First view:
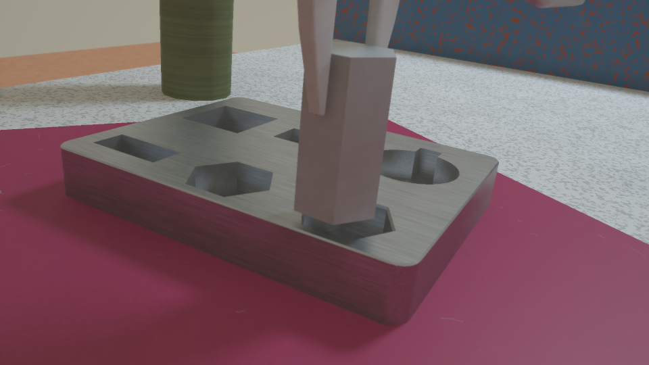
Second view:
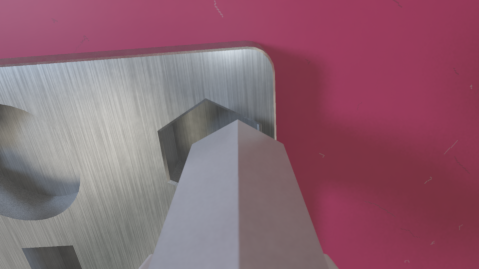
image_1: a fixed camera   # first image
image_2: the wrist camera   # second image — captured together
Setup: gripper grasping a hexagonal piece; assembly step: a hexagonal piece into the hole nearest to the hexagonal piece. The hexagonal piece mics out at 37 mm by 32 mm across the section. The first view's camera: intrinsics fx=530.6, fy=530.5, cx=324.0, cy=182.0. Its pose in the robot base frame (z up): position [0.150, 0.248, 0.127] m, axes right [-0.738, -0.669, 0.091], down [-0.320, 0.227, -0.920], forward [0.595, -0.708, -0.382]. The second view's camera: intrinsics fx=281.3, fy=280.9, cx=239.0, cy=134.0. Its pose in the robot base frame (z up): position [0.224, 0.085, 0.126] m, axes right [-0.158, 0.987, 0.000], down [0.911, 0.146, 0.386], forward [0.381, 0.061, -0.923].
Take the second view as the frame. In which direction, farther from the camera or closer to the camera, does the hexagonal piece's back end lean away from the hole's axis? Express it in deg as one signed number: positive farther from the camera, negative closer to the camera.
0

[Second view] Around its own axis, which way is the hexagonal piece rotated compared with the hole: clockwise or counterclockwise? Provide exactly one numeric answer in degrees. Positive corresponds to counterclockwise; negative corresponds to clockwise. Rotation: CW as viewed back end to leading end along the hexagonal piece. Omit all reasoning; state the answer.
-4

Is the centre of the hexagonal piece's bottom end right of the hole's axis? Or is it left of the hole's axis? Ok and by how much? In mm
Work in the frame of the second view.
right, 9.9 mm

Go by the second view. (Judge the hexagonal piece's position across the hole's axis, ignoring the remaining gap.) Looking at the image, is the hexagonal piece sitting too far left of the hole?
No
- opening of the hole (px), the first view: (347, 215)
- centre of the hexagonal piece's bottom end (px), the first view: (334, 204)
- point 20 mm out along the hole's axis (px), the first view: (352, 172)
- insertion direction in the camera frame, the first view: [-0.09, 0.92, 0.38]
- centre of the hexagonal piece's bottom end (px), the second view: (237, 167)
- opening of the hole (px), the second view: (212, 154)
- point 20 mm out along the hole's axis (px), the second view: (207, 182)
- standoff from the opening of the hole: 8.1 mm
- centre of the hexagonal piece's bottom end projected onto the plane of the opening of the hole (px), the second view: (237, 157)
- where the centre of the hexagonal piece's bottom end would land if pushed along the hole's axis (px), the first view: (332, 222)
